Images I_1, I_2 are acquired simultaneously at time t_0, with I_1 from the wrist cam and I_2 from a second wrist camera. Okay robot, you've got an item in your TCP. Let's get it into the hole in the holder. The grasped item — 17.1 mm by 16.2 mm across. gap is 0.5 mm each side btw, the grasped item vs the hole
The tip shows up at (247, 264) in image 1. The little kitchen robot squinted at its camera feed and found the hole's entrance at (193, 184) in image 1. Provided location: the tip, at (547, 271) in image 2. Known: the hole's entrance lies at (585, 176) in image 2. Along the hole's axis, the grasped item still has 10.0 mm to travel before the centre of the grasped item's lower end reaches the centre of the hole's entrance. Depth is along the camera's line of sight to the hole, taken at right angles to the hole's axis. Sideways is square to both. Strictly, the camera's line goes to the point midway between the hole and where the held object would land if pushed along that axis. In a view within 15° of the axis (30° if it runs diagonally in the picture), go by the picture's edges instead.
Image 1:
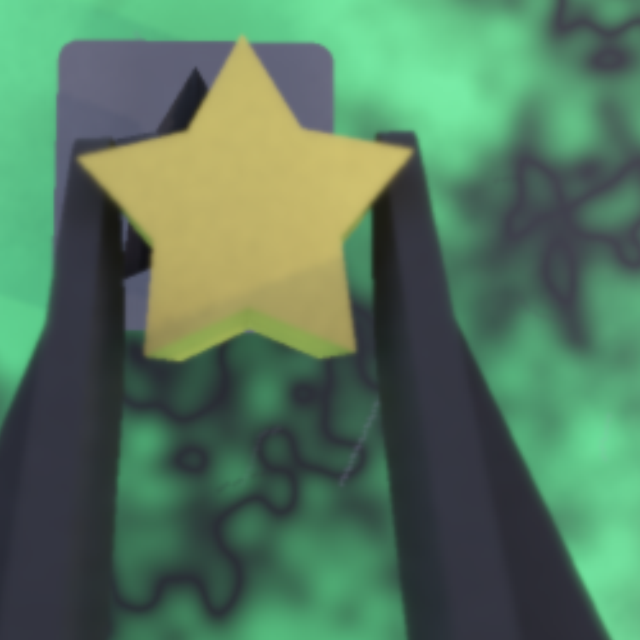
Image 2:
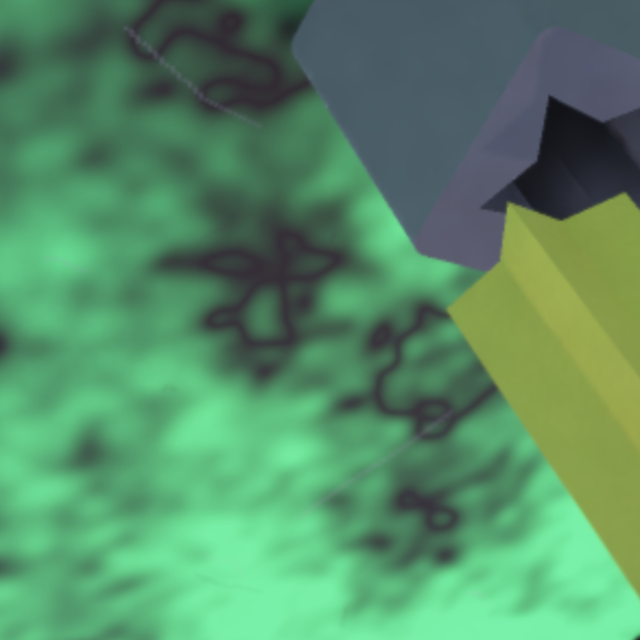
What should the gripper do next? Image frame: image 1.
Turn the item 2 degrees clockwise, as seen from its tail end. Move the item 0.004 m left and 0.007 m toward the top of the picture. Then guide it straight in.
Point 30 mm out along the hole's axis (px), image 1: (183, 157)
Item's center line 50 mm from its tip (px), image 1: (246, 213)
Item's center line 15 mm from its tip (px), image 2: (635, 389)
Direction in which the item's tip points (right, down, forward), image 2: [-0.51, -0.66, 0.56]
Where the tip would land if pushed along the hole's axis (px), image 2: (498, 199)
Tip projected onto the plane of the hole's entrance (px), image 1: (246, 267)
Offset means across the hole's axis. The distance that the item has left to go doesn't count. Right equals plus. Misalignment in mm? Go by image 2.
-7 mm
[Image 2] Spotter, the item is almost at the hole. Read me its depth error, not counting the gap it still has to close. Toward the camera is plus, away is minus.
+4 mm
